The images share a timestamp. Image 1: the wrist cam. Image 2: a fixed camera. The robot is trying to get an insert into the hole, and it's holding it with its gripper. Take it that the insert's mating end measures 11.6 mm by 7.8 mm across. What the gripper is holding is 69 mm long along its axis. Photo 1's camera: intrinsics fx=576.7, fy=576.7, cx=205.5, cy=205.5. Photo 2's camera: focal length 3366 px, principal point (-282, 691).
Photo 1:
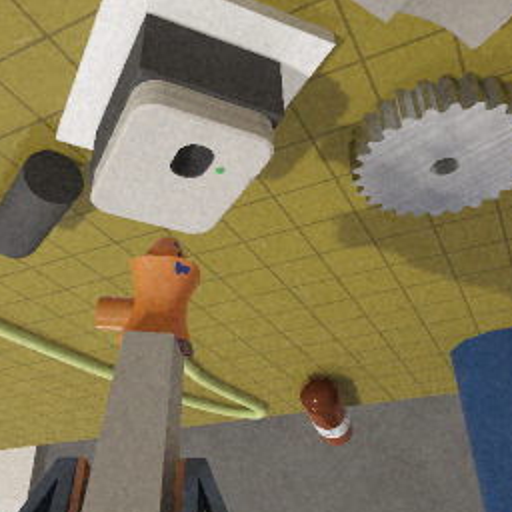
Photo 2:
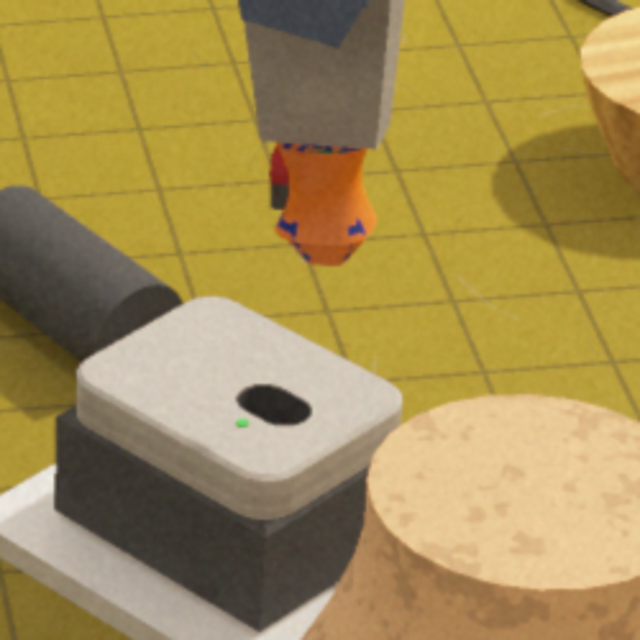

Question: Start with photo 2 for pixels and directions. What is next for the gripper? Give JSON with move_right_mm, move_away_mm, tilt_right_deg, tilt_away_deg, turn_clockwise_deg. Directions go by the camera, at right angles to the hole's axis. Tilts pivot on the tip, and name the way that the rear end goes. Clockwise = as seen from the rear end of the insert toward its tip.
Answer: {"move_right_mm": -6.2, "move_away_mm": -2.0, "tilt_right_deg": 4, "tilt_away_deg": -5, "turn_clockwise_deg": 27}
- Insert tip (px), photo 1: (169, 244)
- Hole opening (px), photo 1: (192, 161)
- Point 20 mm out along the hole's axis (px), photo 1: (188, 234)
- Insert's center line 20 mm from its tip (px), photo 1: (156, 342)
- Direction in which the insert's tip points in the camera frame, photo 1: [0.09, -0.87, 0.49]
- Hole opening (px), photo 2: (274, 405)
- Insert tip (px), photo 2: (325, 259)
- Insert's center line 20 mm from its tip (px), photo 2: (325, 137)
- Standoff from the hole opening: 25.8 mm
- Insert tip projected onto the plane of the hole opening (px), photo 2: (315, 399)
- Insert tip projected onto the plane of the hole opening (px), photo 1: (175, 146)
